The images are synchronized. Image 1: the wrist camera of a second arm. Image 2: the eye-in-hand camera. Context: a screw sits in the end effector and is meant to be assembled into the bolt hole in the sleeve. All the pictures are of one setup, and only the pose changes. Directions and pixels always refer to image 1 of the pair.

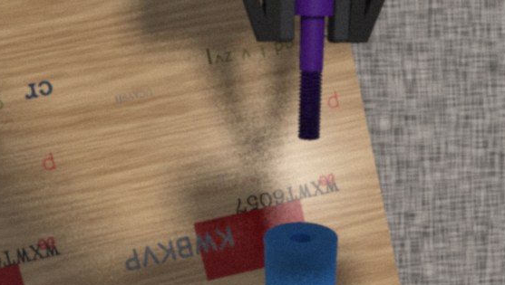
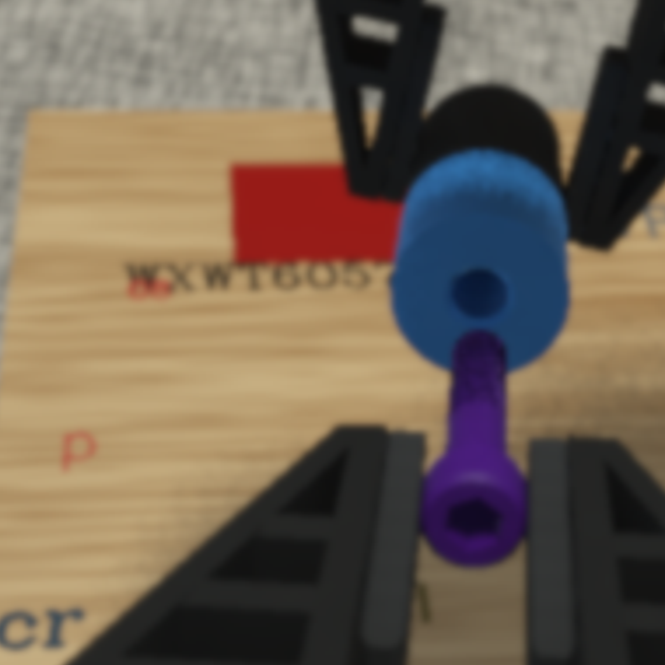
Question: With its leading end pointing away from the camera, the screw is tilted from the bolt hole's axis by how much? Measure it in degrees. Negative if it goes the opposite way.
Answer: 3
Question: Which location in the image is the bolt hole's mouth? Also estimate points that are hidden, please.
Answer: (301, 236)
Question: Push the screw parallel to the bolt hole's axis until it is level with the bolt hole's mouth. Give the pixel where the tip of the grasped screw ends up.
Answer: (305, 250)

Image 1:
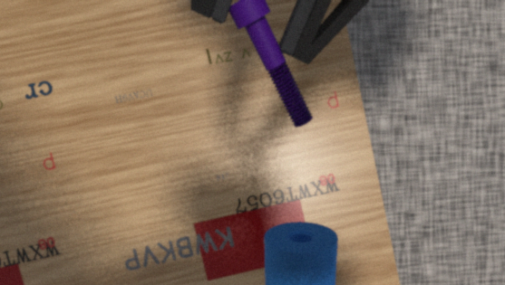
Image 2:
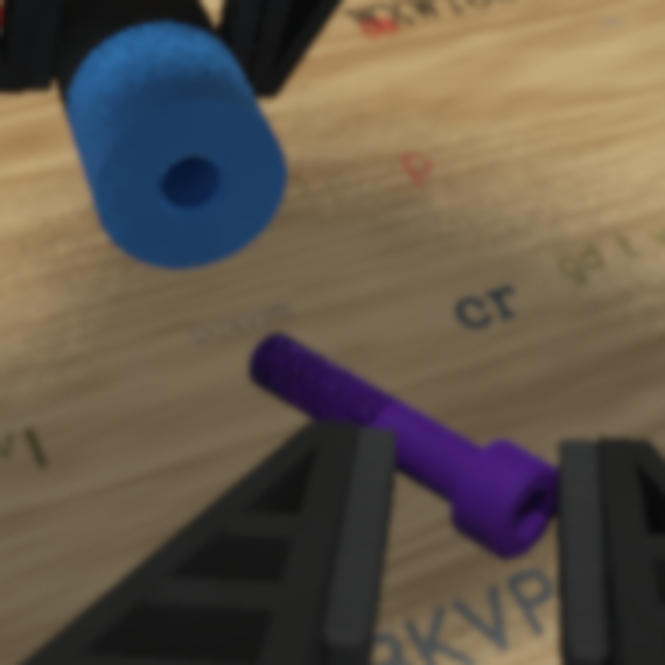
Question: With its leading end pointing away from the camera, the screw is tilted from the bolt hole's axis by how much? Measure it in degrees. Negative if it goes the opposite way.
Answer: 8
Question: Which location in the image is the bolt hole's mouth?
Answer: (301, 236)
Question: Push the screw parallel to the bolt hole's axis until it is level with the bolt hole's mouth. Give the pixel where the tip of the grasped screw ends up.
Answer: (301, 236)

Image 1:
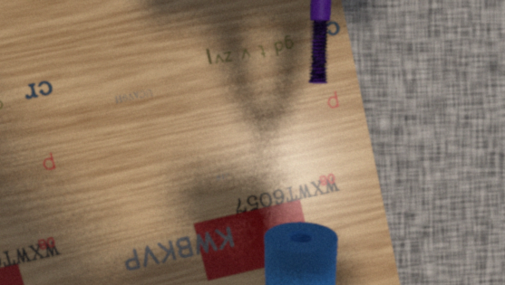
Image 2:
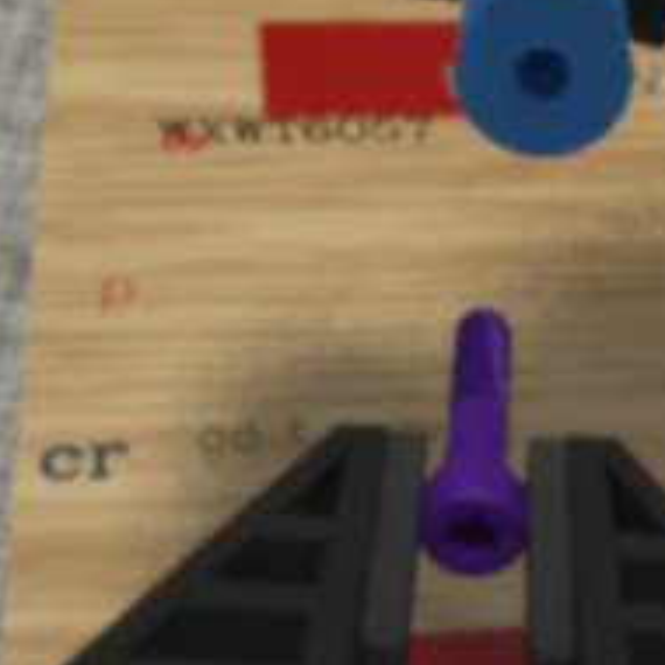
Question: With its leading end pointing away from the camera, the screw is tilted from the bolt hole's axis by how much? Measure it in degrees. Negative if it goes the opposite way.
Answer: 0
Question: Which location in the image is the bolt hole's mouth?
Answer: (301, 236)
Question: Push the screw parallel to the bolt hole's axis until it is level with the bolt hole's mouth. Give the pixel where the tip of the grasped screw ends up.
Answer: (313, 221)

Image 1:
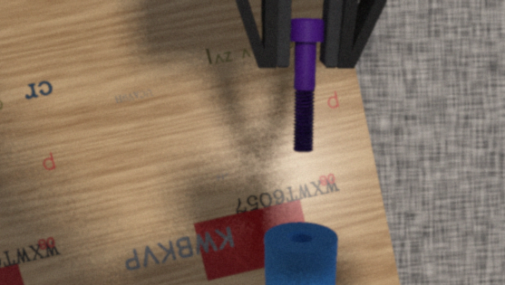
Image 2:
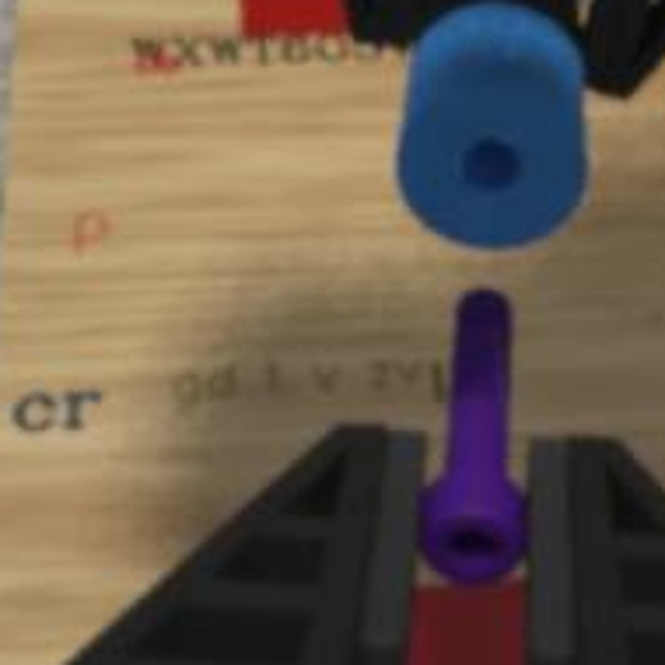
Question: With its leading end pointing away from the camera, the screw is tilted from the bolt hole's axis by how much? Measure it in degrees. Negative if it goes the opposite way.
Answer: 0
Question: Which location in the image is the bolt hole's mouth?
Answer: (301, 236)
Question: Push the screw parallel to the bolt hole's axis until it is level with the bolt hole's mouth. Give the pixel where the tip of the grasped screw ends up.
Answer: (301, 236)

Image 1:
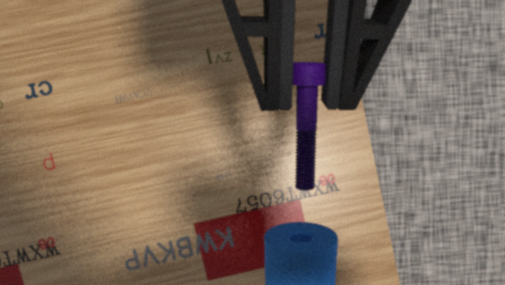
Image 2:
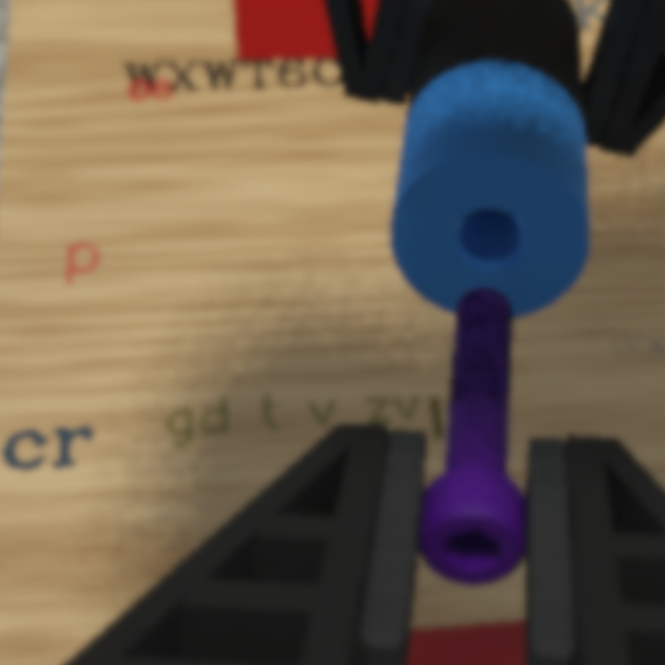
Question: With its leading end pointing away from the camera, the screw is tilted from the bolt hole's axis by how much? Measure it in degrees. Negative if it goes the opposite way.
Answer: 0
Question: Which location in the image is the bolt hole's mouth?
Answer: (301, 236)
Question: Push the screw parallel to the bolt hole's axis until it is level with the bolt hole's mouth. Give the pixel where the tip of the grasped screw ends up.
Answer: (303, 239)

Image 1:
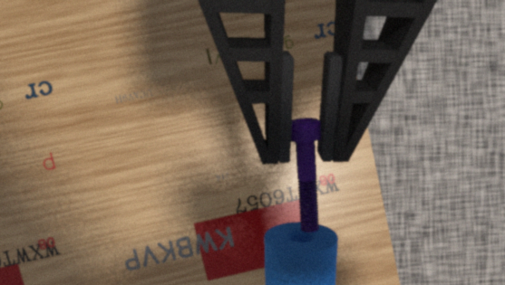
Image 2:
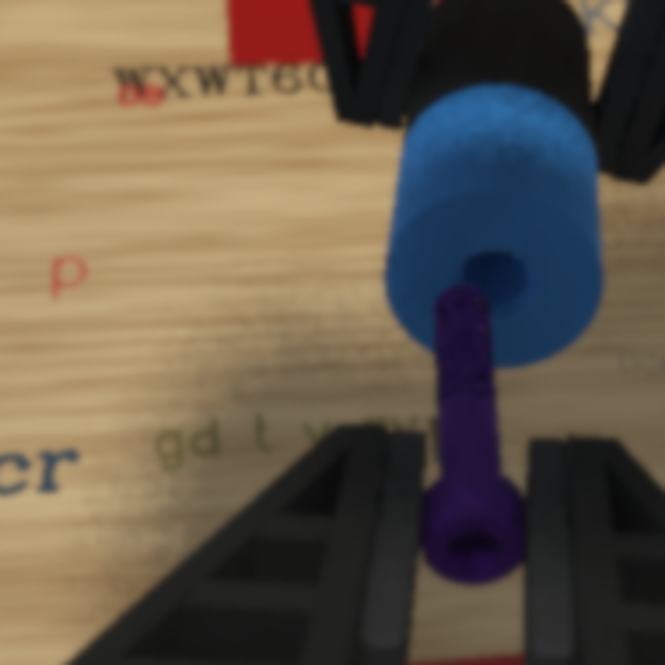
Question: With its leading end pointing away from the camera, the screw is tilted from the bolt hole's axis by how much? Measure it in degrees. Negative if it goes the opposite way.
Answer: 1
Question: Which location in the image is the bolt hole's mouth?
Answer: (301, 236)
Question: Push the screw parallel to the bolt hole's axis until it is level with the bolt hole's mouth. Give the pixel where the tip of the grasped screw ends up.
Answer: (309, 232)
